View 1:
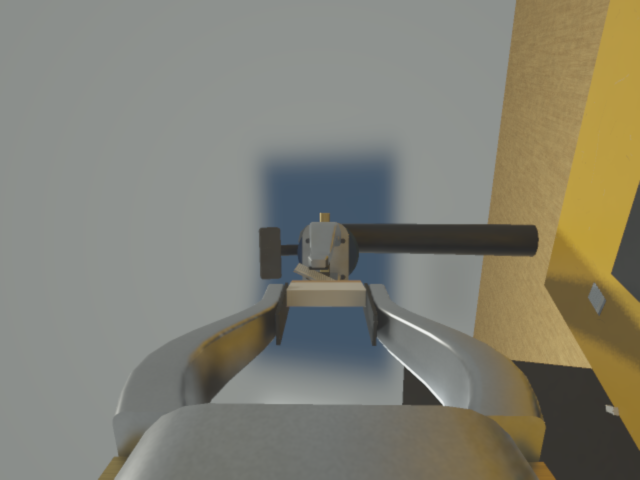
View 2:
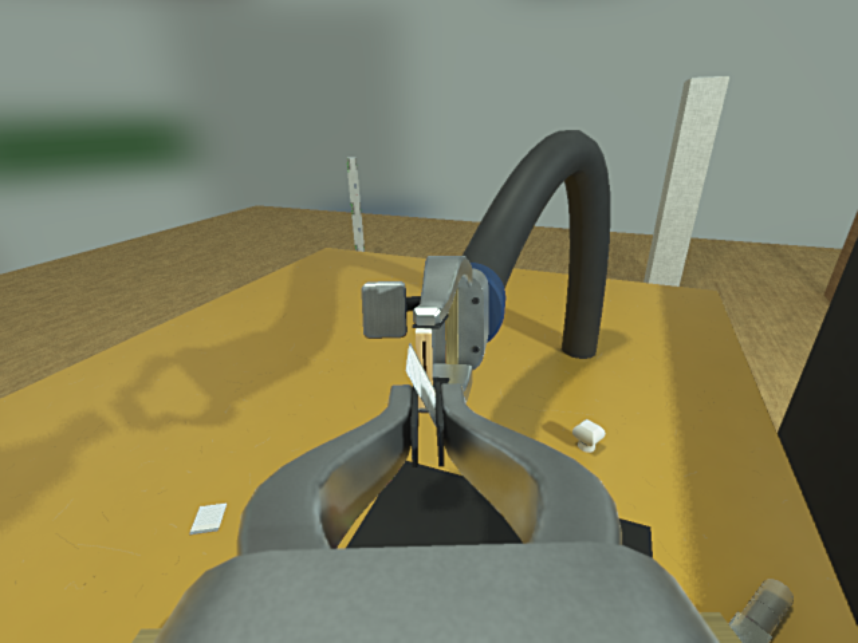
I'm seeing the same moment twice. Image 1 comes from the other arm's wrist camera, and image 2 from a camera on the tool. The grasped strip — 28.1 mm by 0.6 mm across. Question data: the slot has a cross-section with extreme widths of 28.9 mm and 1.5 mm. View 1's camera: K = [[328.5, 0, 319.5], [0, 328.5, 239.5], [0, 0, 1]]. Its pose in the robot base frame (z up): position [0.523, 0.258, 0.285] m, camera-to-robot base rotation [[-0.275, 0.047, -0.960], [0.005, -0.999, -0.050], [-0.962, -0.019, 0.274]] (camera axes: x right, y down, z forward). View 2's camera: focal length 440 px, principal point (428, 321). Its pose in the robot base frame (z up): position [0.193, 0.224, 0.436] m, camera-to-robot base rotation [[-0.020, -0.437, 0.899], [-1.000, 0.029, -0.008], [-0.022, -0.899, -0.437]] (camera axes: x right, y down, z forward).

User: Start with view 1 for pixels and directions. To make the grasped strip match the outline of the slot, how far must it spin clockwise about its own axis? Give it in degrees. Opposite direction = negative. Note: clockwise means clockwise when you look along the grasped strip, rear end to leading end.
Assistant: +25

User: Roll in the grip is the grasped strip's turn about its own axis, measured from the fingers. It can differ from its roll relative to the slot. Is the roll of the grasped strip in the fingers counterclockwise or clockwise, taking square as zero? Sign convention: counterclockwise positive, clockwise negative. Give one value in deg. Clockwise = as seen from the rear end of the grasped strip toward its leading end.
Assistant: +25
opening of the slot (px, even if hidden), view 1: (326, 287)
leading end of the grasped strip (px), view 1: (315, 281)
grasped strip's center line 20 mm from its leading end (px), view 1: (316, 275)
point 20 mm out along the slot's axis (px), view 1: (326, 280)
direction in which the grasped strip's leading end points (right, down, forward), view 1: [-0.02, 0.05, -1.00]
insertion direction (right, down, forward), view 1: [-0.02, 0.05, -1.00]
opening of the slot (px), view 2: (424, 372)
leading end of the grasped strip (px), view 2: (425, 373)
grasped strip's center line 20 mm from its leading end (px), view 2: (425, 390)
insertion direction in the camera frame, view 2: [-0.01, -0.19, 0.98]
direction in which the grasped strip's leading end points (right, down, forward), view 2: [-0.01, -0.19, 0.98]
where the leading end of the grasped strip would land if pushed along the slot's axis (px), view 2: (425, 359)
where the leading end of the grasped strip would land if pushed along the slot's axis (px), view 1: (314, 288)

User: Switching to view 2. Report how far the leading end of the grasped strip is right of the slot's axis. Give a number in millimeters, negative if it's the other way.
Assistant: 0

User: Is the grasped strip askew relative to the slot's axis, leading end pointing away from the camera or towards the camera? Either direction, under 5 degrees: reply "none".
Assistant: none

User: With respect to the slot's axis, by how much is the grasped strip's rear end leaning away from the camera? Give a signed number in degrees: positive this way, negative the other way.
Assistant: 0
